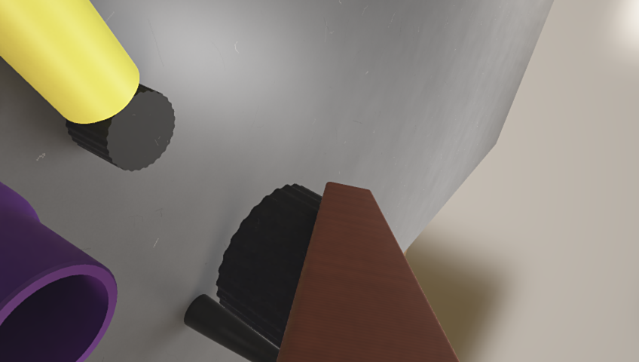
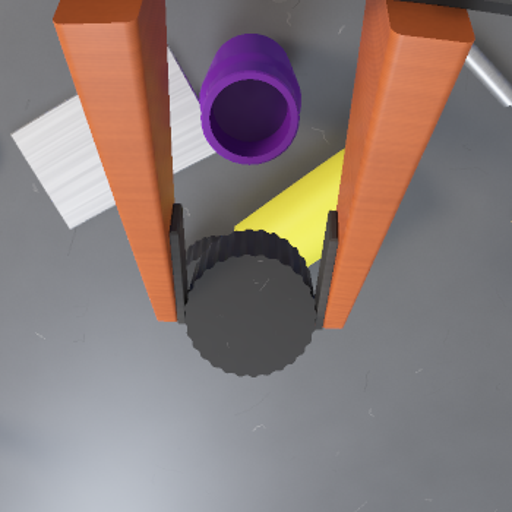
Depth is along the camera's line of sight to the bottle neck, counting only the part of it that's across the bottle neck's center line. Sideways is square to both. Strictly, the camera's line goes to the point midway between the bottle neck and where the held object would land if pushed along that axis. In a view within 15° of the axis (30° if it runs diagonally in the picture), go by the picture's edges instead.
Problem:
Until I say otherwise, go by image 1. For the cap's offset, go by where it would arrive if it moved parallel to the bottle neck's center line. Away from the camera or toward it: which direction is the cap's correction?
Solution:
Toward the camera.
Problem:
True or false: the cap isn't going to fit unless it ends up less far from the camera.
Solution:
True
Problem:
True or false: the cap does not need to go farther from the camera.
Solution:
True
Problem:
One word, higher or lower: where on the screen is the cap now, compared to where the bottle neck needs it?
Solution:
higher
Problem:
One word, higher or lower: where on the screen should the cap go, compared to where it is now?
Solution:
lower
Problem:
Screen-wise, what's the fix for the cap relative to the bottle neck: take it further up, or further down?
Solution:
Take it further down on the screen.
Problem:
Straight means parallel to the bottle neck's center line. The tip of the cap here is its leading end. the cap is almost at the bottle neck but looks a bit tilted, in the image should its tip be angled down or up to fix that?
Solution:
its tip should be angled down.
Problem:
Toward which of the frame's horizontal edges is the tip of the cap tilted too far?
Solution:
Toward the top edge
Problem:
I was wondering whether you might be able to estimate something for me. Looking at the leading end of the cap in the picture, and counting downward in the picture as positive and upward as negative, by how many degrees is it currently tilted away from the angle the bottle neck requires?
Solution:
-3.4°
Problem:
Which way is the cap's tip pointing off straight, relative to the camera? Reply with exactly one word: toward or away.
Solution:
away
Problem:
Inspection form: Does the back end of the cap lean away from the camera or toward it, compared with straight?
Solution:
The back end leans 1.7° toward the camera.
